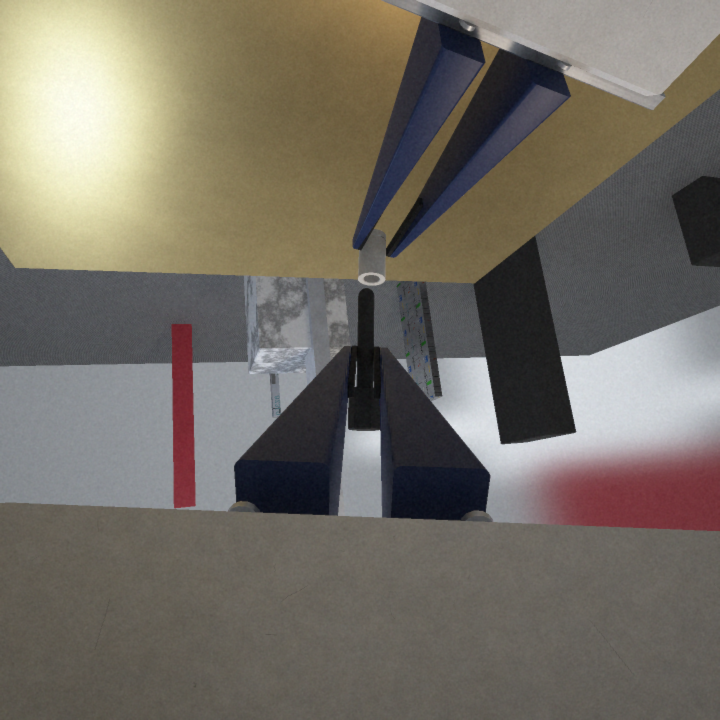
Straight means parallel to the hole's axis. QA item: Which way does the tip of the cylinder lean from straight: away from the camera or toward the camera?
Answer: The tip leans 6.7° toward the camera.

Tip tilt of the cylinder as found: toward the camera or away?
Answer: As found, the tip is tilted 6.7° toward the camera.

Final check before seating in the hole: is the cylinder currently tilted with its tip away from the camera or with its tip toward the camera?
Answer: It is tilted with its tip 6.7° toward the camera.

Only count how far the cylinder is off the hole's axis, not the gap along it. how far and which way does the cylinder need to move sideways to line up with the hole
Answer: 2.0 mm right

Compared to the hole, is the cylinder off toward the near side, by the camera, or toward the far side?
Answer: Toward the near side, 49.1 mm.

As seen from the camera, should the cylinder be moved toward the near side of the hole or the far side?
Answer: far

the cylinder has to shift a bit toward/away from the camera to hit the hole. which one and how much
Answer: away, 49.1 mm
